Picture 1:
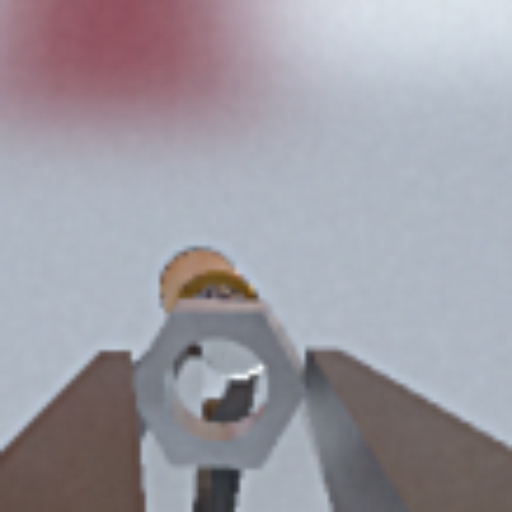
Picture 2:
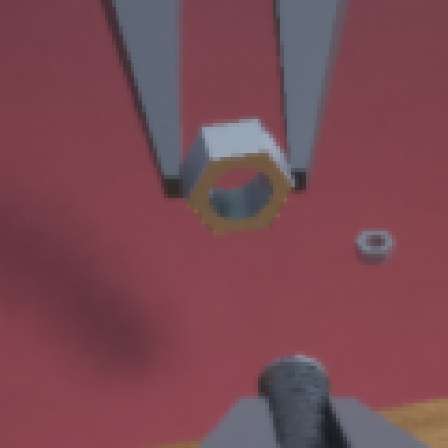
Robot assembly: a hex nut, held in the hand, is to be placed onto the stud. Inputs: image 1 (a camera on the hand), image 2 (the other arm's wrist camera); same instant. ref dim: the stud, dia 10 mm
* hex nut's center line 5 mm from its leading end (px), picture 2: (235, 176)
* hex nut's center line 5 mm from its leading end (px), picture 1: (218, 383)
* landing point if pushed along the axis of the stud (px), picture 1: (191, 317)
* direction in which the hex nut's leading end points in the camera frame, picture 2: [0.16, 0.72, -0.68]
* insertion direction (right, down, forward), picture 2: [0.00, 0.72, -0.69]
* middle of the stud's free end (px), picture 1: (236, 344)
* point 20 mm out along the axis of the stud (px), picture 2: (286, 284)
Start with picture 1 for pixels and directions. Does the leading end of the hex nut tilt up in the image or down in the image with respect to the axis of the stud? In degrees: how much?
1° up
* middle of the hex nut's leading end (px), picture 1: (222, 374)
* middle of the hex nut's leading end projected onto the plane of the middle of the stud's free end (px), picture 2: (247, 402)
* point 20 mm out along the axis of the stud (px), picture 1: (252, 367)
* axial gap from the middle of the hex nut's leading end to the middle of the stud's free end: 48 mm
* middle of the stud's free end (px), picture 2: (293, 380)
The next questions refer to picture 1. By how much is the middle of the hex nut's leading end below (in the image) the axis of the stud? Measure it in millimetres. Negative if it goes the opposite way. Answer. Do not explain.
-4
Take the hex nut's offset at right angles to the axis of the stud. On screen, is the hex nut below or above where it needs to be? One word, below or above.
above
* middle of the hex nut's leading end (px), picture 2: (240, 194)
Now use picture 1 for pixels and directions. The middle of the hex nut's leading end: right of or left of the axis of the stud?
left
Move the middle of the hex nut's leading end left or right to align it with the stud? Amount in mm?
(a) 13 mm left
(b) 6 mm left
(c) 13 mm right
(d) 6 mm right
d
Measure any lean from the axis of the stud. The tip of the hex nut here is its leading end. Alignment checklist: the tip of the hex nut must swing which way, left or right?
left
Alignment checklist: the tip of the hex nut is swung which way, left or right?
right
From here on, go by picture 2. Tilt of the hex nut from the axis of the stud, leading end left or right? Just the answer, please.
right
